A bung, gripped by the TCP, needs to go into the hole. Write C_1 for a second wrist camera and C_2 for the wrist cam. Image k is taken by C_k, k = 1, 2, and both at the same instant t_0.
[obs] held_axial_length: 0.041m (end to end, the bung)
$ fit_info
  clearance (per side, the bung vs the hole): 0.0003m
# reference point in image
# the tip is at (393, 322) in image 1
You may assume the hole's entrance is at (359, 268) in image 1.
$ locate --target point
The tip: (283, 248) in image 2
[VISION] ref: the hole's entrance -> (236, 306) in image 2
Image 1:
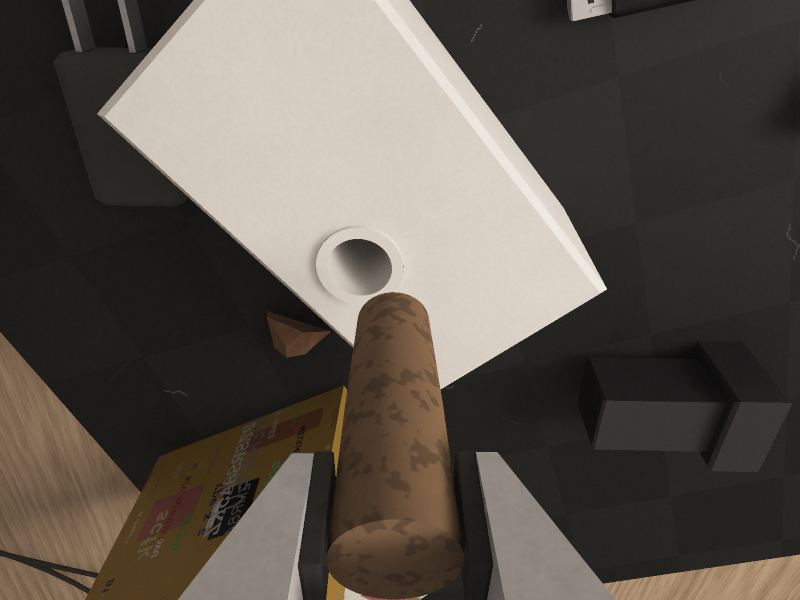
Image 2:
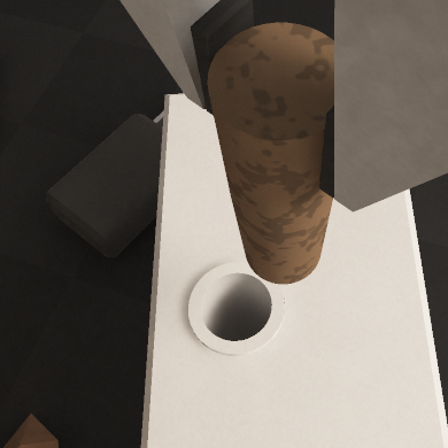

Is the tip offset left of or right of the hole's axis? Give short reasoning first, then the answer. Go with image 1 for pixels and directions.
Tip at (393, 322), hole at (359, 268)
Gap along the axis ≈ 27.3 mm
Pushed straight in, it lands at (399, 245)
Its miss has a component of 36.3 px right
Scale that way ≈ 4.86 px/mm
Offset = 36.3 / 4.86 = 7.5 mm
So: right
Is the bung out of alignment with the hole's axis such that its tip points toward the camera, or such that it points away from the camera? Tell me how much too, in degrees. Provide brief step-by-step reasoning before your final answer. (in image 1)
Tip at (393, 322)
30 mm back along its center line: (394, 472)
If it were straight, that would be at (381, 469)
The difference has a component of 1.4 px away from the camera
At about 5.85 px/mm, that's 1.4 / 5.85 = 0.2 mm
Its tail end leans asin(0.2 / 30) = 0° that way
So: 0°
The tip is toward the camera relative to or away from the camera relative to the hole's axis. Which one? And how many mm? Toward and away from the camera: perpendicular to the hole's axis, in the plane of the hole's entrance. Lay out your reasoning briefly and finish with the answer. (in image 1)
Image 1: tip at (393, 322), hole at (359, 268)
Image 2: tip at (283, 248), hole at (236, 306)
Let g be the gap along the axis, d the offset away from image 1's camera, and s the offset to the right in image 1
s ≈ 7.5 mm
In image 1 it looks 7.5 mm out along the axis: 0.5 g + 0.87 d - 0.06 s = 7.5
In image 2 it looks 6.3 mm out along the axis: 0.36 g - 0.41 d - 0.84 s = 6.3
Solving: g = 27.4 mm, d = -6.6 mm
So: toward, 6.6 mm
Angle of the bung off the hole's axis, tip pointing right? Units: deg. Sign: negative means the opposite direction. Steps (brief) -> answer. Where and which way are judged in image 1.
Tip at (393, 322)
30 mm back along its center line: (394, 472)
If it were straight, that would be at (381, 469)
The difference has a component of 13.6 px right
At about 8.57 px/mm, that's 13.6 / 8.57 = 1.6 mm
Its tail end leans asin(1.6 / 30) = 3° that way, so its tip points left
So: -3
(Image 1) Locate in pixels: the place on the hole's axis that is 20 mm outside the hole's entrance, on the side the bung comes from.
(348, 322)
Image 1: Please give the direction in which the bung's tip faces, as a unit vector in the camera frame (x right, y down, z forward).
[-0.01, -0.55, 0.84]
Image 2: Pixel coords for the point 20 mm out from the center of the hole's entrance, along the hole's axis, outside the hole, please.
(224, 263)
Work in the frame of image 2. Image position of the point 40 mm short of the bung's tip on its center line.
(280, 85)
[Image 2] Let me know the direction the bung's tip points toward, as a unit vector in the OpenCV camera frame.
[0.00, 0.46, 0.89]
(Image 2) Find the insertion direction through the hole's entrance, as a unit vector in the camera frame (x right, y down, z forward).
[0.03, 0.50, 0.87]
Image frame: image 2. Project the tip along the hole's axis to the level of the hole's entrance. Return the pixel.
(288, 310)
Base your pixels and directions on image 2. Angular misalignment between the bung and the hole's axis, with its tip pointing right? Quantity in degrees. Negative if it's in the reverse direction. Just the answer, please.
-1
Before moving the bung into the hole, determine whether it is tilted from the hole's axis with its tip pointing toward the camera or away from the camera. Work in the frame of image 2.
away
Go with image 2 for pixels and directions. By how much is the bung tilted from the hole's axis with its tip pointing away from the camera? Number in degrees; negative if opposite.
3
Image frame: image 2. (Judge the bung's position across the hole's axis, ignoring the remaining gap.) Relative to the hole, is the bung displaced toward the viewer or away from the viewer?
Toward the viewer
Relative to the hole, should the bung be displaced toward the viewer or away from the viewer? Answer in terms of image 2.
Away from the viewer
